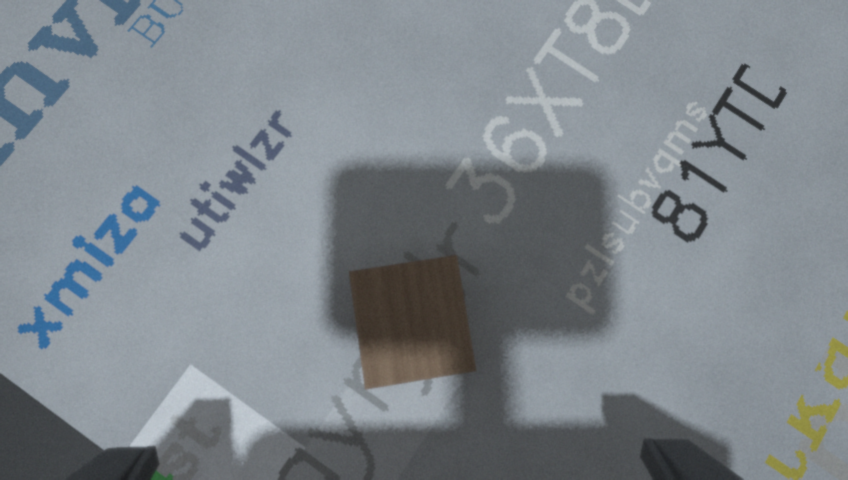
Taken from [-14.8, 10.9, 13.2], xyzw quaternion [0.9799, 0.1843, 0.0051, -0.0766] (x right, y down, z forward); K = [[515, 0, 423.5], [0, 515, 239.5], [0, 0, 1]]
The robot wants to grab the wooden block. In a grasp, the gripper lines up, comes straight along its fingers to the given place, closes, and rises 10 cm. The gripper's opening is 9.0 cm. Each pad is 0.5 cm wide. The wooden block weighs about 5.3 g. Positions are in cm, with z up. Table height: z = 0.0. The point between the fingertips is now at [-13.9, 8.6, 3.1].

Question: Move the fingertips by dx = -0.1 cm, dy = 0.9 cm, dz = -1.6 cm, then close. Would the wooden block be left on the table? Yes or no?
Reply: Yes

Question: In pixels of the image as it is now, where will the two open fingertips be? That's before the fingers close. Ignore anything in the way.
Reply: [207, 391] and [615, 387]

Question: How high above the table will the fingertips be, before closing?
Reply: 1.5 cm
